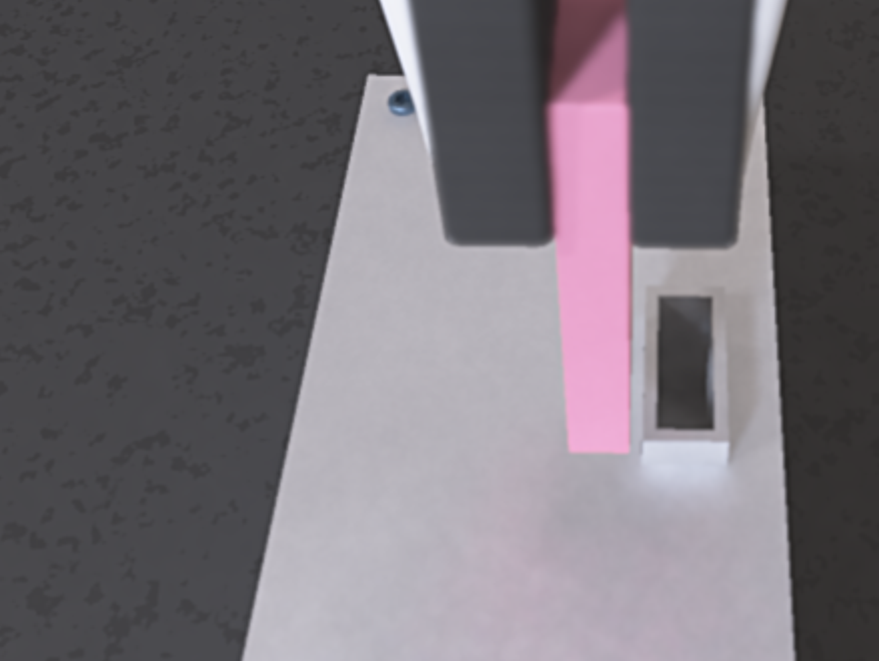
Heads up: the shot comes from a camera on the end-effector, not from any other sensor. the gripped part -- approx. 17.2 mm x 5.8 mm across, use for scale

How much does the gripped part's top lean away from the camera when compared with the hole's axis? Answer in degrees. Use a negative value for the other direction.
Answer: 0
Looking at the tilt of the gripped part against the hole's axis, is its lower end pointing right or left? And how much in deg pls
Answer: 0 degrees
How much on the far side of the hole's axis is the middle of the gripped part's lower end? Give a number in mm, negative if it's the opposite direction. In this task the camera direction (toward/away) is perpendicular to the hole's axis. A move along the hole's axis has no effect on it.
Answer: -7.7
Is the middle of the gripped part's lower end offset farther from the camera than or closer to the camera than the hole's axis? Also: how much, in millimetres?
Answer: Closer, 7.7 mm
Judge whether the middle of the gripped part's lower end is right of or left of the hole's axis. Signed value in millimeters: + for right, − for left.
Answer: -8.7
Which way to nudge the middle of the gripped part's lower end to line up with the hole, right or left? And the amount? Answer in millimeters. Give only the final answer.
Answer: Right, 8.7 mm
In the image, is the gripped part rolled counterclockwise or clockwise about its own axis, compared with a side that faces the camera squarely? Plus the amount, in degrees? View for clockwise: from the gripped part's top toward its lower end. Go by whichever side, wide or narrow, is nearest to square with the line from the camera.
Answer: Clockwise, 4 degrees
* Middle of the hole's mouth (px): [685, 360]
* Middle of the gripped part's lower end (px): [602, 379]
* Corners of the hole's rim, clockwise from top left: [657, 295], [712, 296], [715, 430], [655, 429]
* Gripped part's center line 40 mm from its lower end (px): [594, 98]
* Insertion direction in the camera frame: [-0.02, 0.68, 0.73]
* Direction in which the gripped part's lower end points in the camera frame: [-0.02, 0.69, 0.73]
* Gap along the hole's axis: 7.9 mm
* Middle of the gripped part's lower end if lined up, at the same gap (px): [687, 317]
